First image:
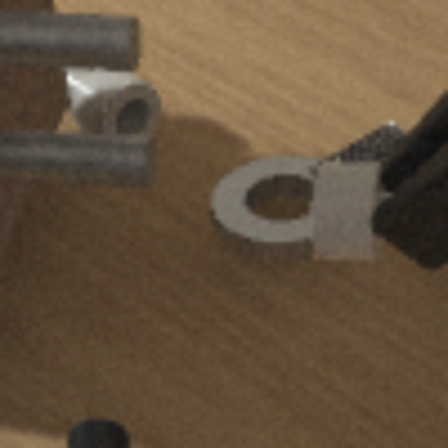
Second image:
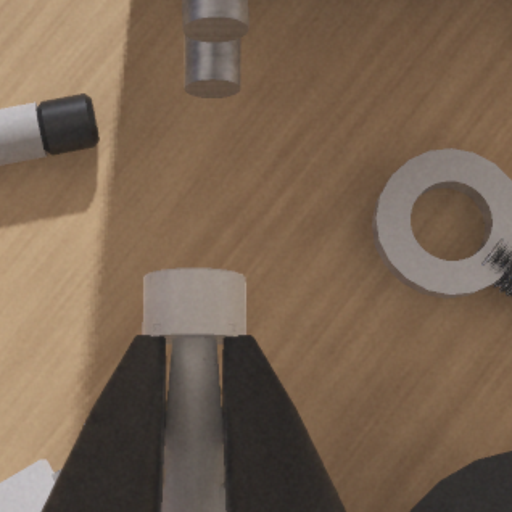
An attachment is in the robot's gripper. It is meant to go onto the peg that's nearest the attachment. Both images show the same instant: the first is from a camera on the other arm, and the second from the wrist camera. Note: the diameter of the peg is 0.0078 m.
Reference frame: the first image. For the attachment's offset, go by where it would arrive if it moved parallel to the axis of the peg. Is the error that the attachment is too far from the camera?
Yes
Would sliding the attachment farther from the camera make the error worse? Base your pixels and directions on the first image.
Yes
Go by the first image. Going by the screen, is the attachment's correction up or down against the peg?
The correction is up on the screen.
